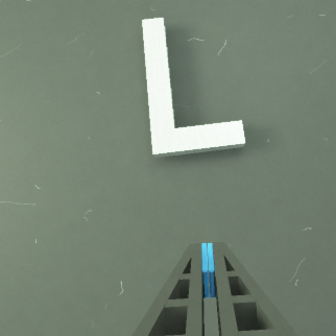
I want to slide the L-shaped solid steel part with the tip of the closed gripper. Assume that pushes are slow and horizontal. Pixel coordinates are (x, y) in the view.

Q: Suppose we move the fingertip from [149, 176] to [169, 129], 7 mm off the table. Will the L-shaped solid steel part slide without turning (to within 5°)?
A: Yes
